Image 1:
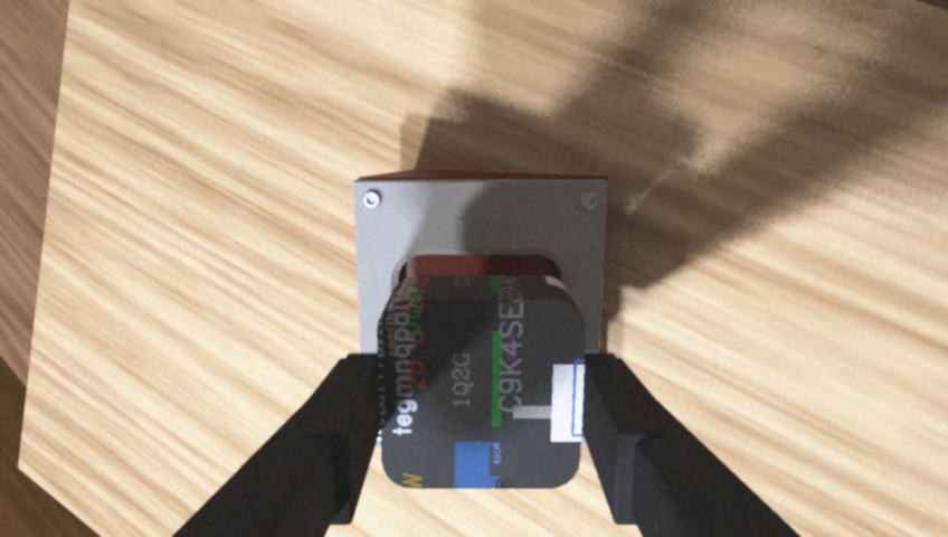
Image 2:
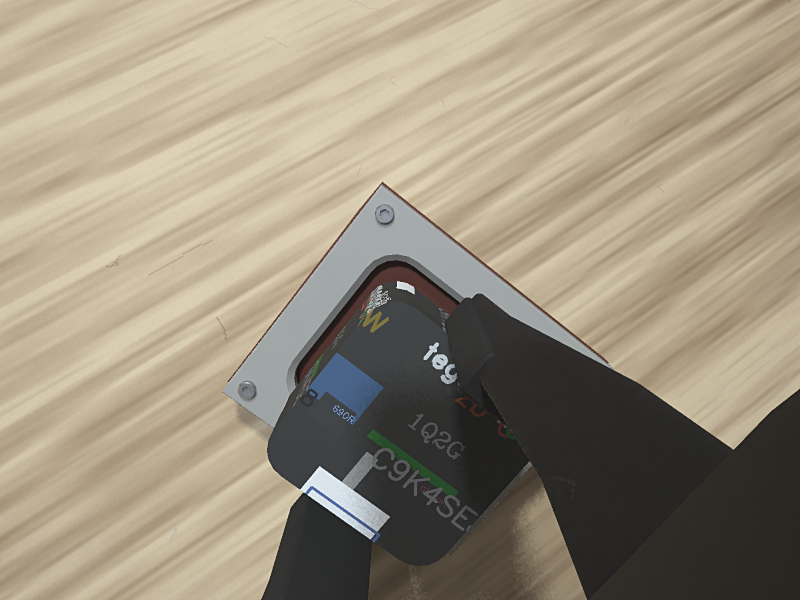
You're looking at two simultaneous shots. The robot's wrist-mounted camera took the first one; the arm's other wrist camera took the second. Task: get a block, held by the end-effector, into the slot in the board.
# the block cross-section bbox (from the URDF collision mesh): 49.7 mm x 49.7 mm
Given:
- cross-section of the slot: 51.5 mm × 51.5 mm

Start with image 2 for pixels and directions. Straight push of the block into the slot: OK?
Yes. It's lined up and straight, so push it straight in.
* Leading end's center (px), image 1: (480, 362)
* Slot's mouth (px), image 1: (480, 335)
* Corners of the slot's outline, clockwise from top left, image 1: (396, 255), (564, 255), (559, 410), (400, 410)
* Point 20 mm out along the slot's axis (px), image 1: (480, 358)
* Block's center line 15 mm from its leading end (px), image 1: (480, 384)
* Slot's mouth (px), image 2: (405, 372)
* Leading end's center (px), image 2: (407, 402)
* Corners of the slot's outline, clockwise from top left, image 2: (390, 249), (530, 358), (419, 486), (281, 386)
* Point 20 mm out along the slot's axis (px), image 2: (405, 396)
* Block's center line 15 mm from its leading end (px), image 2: (407, 425)
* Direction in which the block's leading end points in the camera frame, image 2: [0.00, -0.22, 0.98]
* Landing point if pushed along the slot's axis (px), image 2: (406, 372)
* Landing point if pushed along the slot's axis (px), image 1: (479, 334)
